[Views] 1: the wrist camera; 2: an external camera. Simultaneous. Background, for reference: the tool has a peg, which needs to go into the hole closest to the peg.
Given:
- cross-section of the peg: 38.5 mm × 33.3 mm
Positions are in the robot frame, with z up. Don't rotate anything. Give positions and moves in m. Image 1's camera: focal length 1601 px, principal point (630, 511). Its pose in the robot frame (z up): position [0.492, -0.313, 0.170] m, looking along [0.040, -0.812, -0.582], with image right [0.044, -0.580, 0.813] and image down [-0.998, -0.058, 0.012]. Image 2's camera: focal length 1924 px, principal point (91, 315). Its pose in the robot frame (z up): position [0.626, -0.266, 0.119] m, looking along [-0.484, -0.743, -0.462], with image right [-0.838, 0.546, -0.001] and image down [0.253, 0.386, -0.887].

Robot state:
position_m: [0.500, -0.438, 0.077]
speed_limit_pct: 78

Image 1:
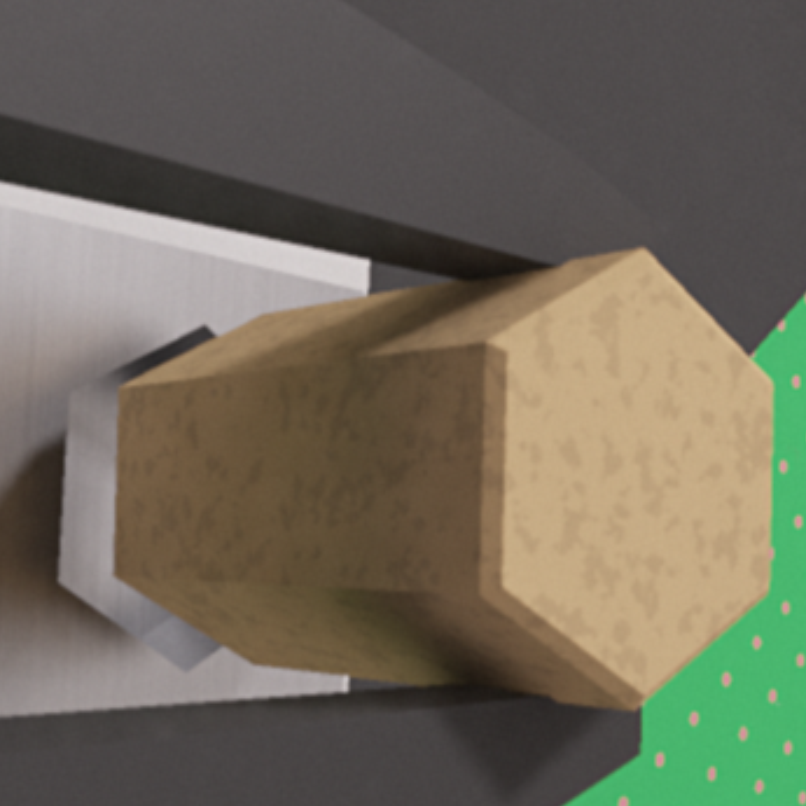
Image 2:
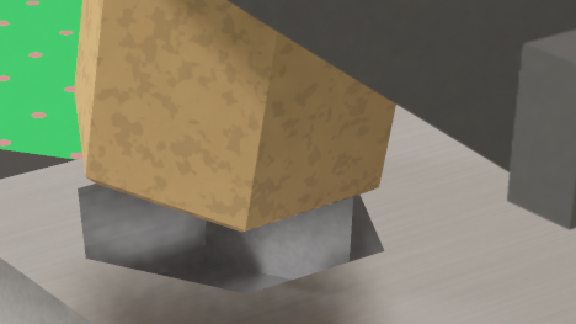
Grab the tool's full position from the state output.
[0.500, -0.438, 0.077]
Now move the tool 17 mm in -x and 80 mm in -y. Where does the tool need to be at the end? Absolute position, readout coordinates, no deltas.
[0.483, -0.518, 0.077]
